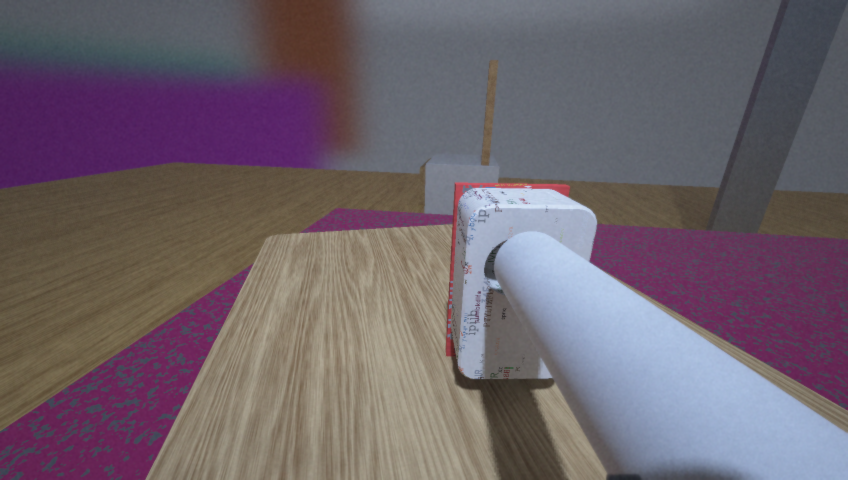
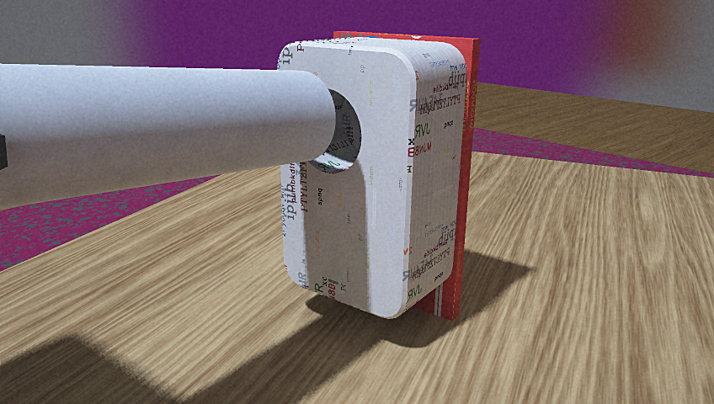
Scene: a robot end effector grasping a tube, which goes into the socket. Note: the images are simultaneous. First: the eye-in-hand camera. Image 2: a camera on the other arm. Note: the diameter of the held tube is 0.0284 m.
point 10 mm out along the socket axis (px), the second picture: [307, 136]
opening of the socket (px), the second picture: [326, 131]
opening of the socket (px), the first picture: [516, 267]

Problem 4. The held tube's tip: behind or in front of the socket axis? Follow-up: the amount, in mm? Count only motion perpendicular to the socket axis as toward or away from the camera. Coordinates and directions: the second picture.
in front, 2.6 mm

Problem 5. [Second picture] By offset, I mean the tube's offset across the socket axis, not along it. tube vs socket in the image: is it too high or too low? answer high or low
high

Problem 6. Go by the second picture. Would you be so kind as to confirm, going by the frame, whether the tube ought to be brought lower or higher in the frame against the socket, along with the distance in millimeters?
Lower, 6.7 mm
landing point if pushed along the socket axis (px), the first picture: [519, 253]

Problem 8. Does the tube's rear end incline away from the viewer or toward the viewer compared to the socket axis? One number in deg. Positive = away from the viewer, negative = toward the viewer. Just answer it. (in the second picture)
0
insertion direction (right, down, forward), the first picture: [-0.03, -0.35, 0.94]
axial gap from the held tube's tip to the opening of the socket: 13.1 mm
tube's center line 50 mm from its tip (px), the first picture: [587, 328]
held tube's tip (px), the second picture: [301, 116]
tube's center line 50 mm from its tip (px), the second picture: [162, 125]
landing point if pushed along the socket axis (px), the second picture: [327, 110]
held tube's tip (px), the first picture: [529, 265]

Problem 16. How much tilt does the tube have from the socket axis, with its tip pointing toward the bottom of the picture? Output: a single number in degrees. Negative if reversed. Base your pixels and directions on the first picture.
6

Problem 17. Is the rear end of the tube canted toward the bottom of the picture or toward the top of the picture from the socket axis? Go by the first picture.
up

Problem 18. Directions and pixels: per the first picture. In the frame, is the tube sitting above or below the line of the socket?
Above

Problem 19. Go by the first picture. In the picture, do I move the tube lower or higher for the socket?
Move it lower in the picture.
